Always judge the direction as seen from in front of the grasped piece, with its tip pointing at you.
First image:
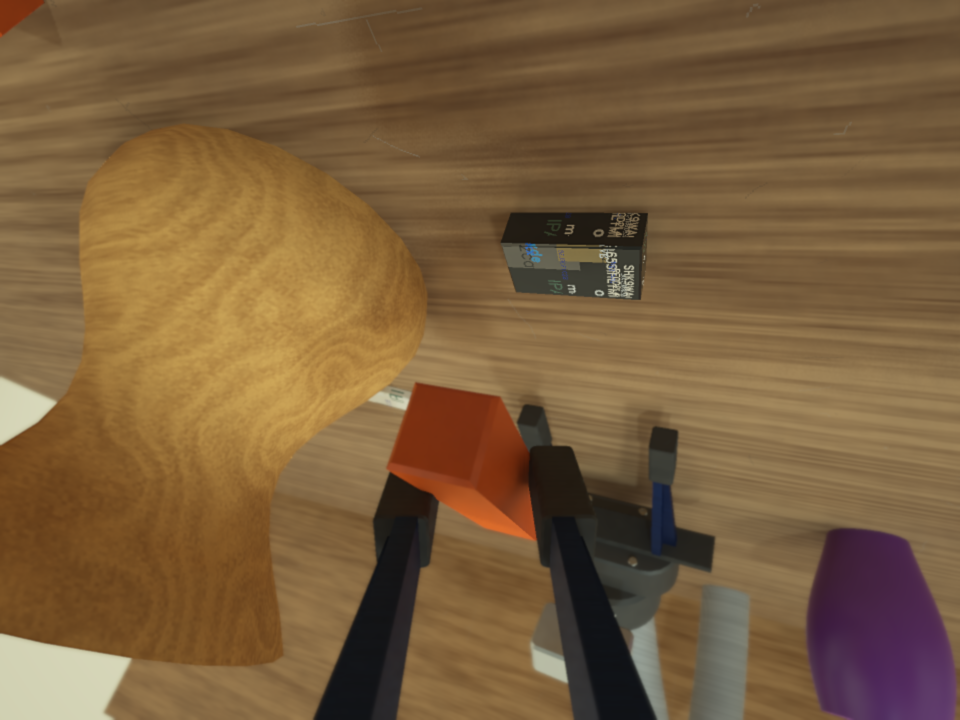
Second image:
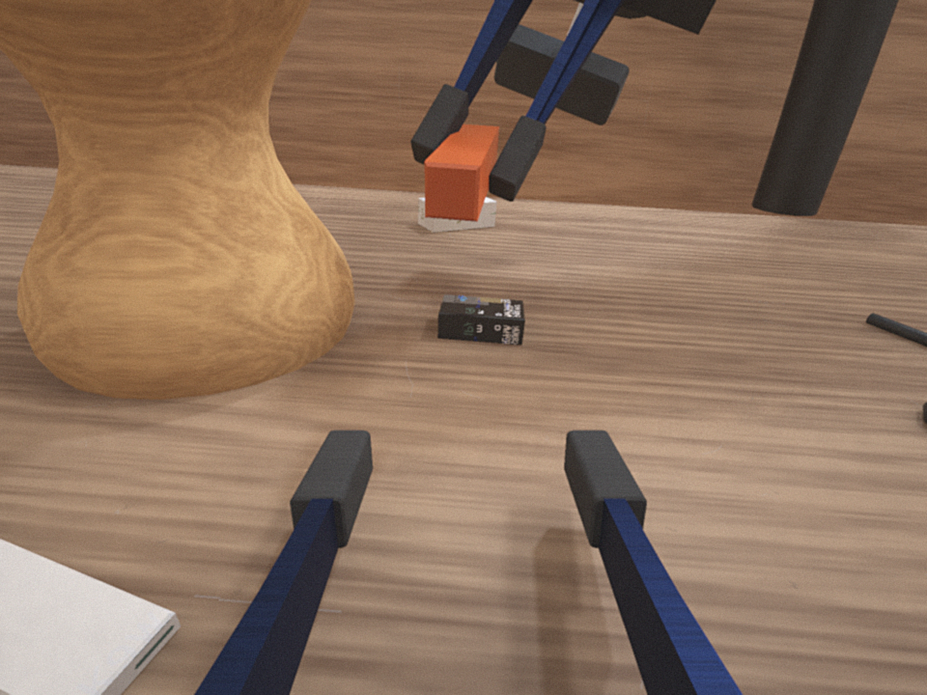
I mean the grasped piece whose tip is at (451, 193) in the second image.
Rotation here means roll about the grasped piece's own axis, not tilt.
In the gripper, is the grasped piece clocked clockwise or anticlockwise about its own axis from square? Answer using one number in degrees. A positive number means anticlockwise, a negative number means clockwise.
15
